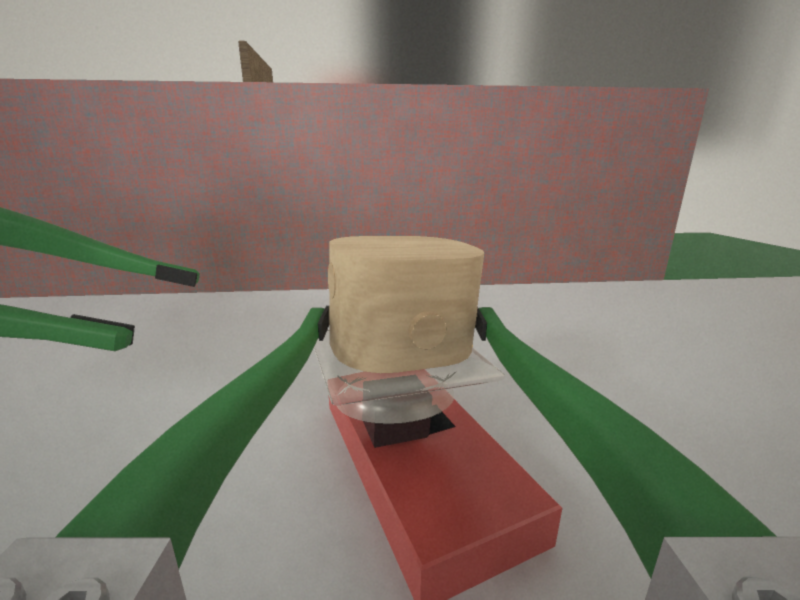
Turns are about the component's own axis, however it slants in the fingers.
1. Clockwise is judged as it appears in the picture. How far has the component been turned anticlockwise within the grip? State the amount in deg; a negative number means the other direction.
19
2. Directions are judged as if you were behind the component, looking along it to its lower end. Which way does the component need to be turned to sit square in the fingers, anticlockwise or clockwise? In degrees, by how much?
19° clockwise
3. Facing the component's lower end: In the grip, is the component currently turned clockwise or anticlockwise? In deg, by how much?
19° clockwise
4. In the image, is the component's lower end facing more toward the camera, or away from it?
away
